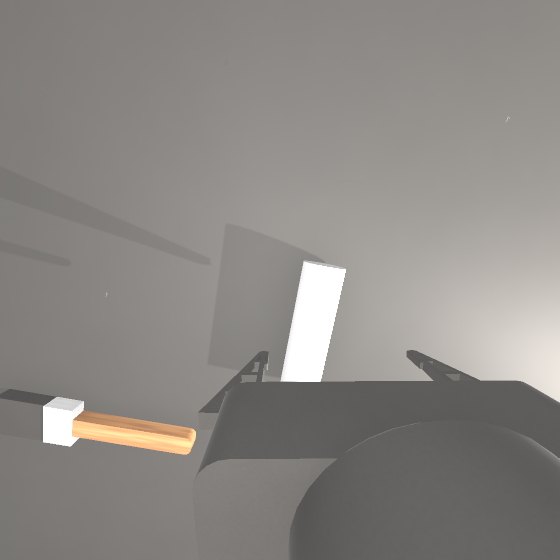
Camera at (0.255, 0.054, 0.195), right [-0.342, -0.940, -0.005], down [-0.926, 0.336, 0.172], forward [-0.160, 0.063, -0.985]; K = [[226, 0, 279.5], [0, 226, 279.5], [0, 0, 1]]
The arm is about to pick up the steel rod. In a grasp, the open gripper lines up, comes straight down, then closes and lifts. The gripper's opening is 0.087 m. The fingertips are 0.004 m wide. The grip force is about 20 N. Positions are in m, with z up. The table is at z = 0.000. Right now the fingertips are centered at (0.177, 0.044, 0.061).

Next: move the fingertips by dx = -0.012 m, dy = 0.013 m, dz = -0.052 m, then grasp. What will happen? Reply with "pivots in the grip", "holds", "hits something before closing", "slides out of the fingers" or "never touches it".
holds
